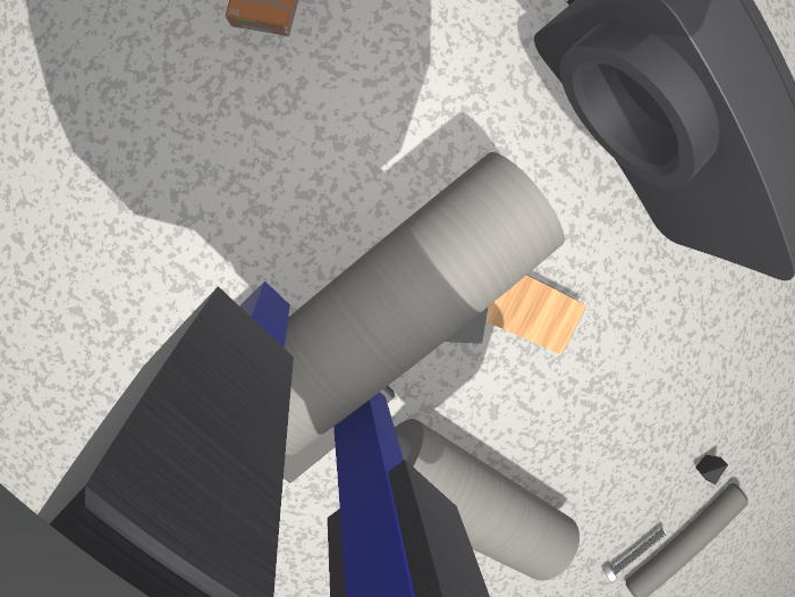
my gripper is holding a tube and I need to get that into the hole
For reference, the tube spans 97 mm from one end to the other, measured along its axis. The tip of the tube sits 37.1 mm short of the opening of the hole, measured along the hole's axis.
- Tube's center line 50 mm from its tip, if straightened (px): (394, 319)

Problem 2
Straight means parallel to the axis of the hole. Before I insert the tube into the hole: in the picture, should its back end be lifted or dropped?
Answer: Dropped

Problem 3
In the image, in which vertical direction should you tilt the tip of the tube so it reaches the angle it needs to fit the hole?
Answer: Up

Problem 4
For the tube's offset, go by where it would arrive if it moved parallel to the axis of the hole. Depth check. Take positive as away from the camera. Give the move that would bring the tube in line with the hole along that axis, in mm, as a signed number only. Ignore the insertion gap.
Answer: -7.8

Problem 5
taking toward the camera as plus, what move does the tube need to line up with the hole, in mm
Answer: +7.8 mm
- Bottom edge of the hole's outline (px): (666, 167)
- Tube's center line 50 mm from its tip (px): (387, 311)
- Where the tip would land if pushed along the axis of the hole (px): (608, 119)

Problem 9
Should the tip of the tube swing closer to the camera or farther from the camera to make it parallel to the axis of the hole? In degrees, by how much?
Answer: Closer, 1.5°
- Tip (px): (524, 199)
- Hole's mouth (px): (624, 119)
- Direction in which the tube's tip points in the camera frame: [0.76, -0.62, -0.21]
